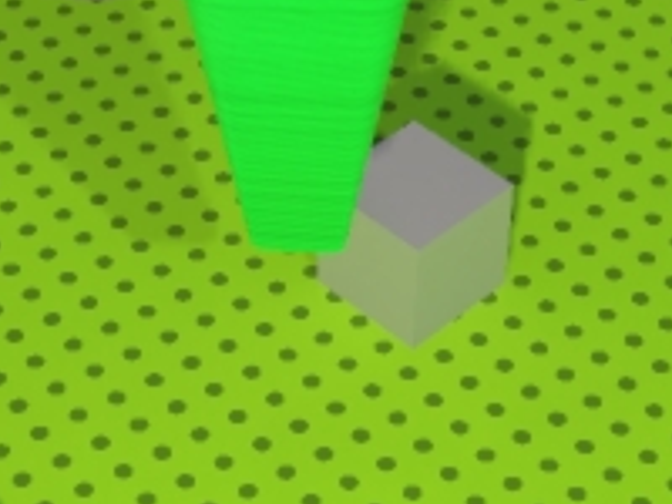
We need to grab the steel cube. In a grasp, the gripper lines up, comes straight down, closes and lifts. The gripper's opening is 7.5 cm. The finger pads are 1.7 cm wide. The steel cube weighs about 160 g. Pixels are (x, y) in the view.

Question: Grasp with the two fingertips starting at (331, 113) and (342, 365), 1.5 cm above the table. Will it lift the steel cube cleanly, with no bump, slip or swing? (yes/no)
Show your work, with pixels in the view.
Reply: Way in: clear.
The fingers overlap it by 1.3 cm from their tips.
They meet a corner or a slope.
That's too steep for friction to hold.
Answer: no
